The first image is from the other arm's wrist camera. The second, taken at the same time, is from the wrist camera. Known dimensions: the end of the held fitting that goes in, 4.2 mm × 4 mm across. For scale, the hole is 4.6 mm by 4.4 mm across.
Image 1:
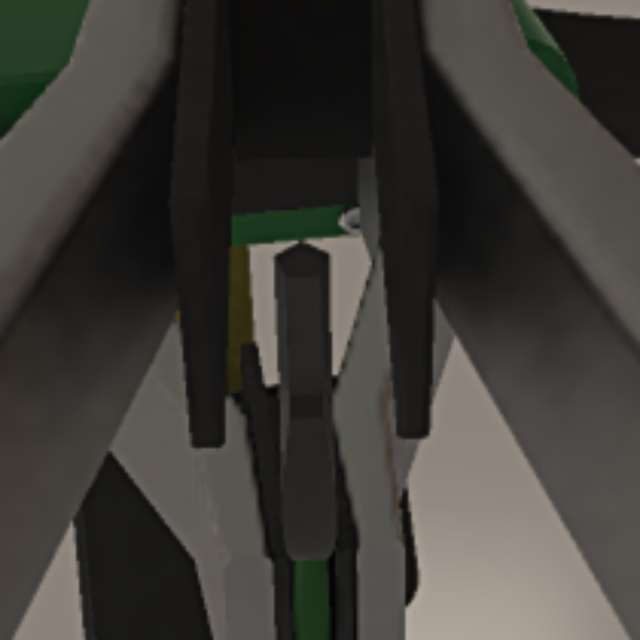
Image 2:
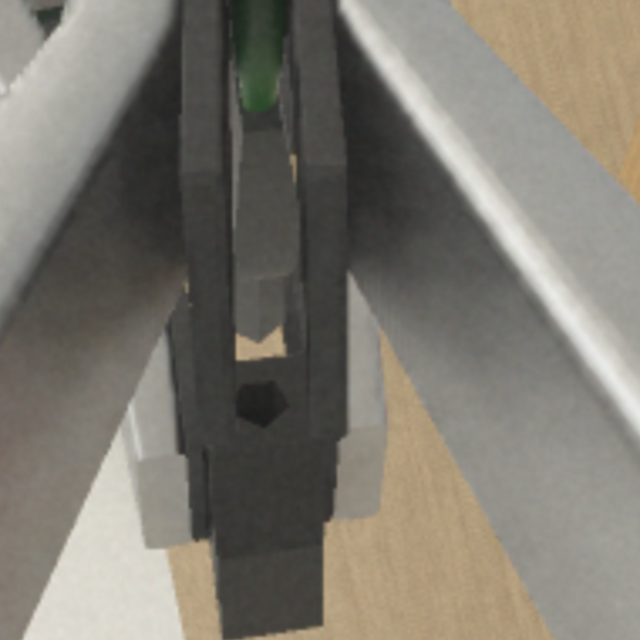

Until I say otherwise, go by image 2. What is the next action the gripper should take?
Swing the held fitting's rear end 8° further from the camera, pivoting on its leading end. Move the held fitting 1.0 mm further from the camera. Then slide it straight in.
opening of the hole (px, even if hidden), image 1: [303, 127]
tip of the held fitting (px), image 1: [302, 260]
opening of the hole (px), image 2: [260, 402]
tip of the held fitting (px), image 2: [255, 319]
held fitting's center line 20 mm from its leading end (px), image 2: [255, 166]
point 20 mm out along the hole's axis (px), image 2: [255, 238]
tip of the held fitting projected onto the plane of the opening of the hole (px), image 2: [258, 413]
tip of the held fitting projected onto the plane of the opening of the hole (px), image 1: [298, 119]
